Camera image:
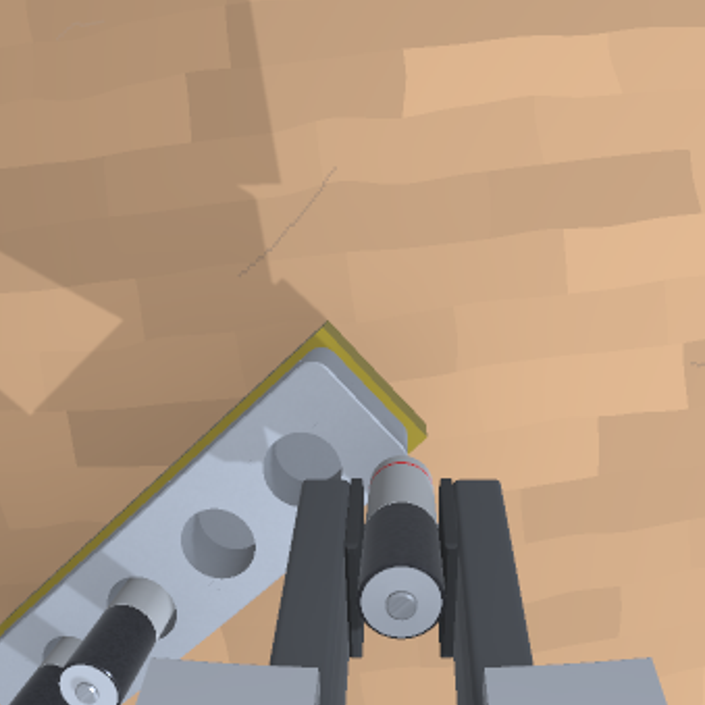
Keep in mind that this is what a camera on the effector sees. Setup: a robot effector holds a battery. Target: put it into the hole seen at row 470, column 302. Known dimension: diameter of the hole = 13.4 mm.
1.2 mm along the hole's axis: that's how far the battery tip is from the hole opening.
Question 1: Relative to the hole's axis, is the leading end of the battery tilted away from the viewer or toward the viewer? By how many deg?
1 degree toward
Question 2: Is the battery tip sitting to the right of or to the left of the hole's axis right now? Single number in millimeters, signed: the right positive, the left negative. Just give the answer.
16.8
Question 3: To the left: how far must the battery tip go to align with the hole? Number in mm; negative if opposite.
16.8
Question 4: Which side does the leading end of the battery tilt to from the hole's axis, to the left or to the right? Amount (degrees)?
0 degrees
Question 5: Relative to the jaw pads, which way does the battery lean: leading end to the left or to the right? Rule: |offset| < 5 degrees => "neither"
neither
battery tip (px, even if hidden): [401, 484]
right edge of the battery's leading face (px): [430, 489]
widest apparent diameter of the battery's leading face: 60 px
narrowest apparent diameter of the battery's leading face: 56 px
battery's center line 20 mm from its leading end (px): [401, 528]
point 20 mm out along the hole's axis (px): [287, 510]
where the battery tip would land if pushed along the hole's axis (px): [401, 482]
